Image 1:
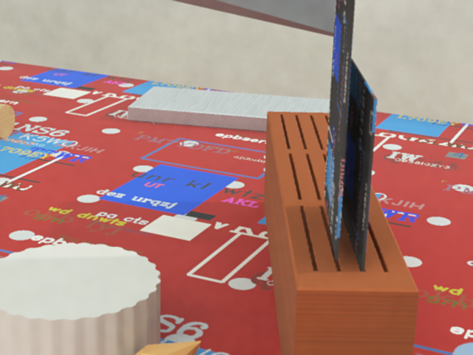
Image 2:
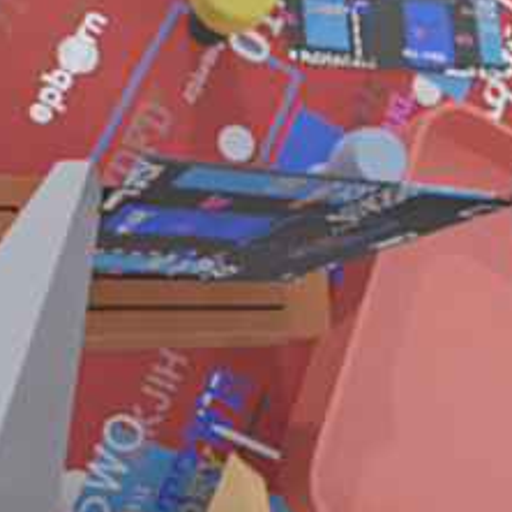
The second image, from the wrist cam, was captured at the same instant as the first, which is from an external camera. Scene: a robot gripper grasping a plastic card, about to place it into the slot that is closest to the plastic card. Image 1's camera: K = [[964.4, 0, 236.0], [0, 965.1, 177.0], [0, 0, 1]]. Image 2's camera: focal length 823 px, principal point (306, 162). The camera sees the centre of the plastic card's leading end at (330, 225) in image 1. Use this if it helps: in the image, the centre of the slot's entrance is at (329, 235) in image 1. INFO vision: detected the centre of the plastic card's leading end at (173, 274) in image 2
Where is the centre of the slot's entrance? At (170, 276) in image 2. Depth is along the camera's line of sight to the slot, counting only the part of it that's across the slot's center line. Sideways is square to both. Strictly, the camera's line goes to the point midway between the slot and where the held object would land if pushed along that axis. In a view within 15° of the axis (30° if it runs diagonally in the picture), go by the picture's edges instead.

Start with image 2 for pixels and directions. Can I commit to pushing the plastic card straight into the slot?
Not yet. Roll the plastic card 2.3° counterclockwise, as seen from its rear end. Then push it straight in.
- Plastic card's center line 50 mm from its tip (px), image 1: (340, 70)
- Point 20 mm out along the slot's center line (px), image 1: (333, 175)
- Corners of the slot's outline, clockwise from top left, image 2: (48, 272), (278, 274), (278, 280), (48, 278)
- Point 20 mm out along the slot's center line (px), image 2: (196, 262)
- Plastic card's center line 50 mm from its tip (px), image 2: (254, 232)
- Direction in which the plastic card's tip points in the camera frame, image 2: [-0.41, 0.26, 0.88]
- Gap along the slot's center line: 3.3 mm
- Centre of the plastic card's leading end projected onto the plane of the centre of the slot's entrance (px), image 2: (169, 276)
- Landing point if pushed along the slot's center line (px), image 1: (329, 235)
